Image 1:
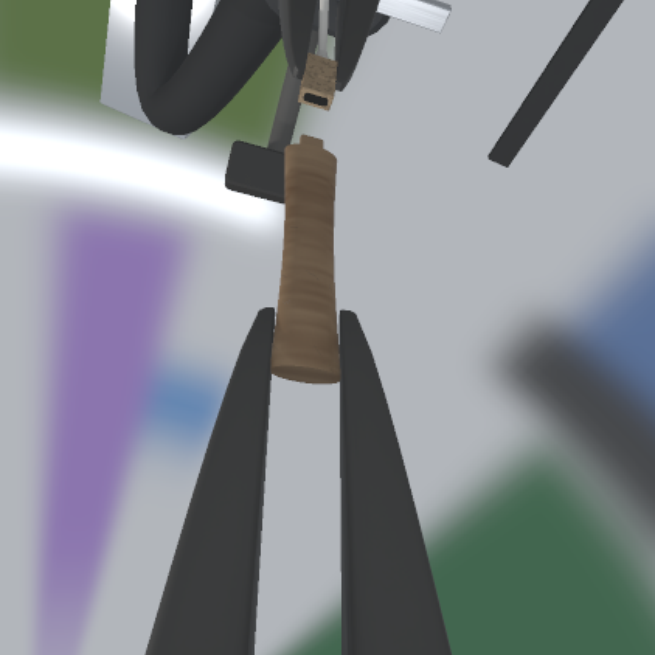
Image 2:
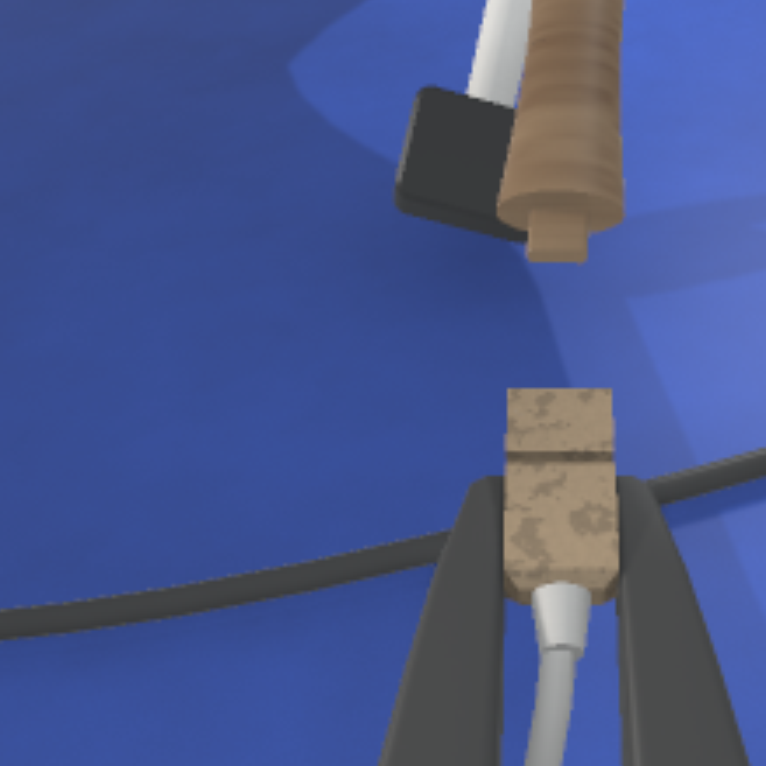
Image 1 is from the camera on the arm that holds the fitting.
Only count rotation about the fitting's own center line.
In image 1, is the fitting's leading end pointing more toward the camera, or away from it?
Away
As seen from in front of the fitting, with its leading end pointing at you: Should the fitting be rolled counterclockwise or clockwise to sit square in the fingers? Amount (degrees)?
16 deg clockwise
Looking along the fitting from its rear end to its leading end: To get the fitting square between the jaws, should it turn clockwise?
No
